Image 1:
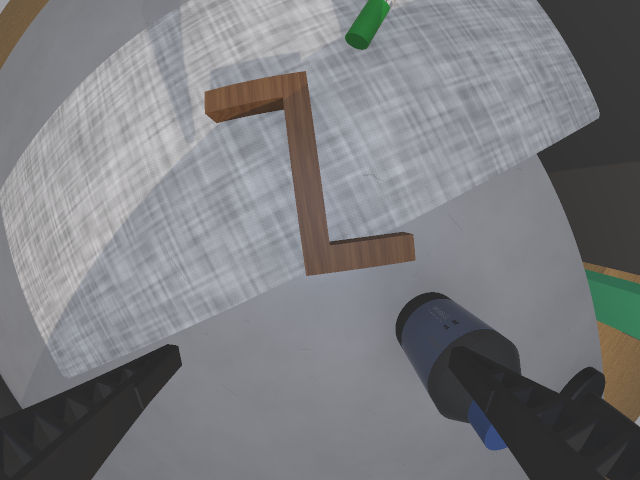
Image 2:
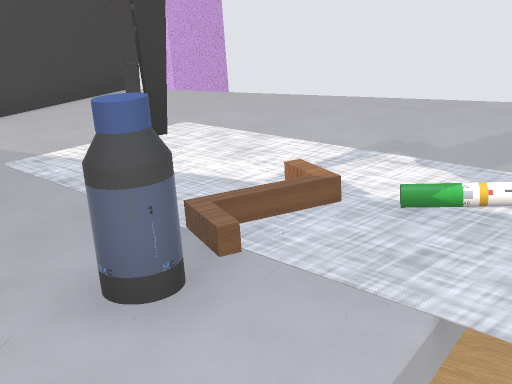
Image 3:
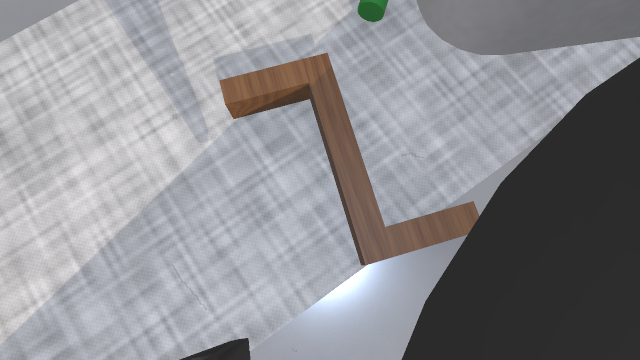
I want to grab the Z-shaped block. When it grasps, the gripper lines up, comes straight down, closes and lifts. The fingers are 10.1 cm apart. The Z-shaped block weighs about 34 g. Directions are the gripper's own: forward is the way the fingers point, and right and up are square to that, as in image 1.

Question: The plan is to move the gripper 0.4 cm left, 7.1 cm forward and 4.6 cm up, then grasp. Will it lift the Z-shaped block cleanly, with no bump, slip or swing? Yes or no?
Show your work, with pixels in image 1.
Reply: Open fingertips: [224, 223] and [397, 223]
Their height above the table: 0.6 cm
Way in: clear.
The fingers overlap it by 1.3 cm from their tips.
Width at the pads: 1.5 cm
Once gripped, the pads press on it about 5° from head-on.
Weight: about 34 g
Center of mass: [306, 170], 3.0 cm horizontally from the middle of where it's gripped
The pads can hold that.
Answer: Yes
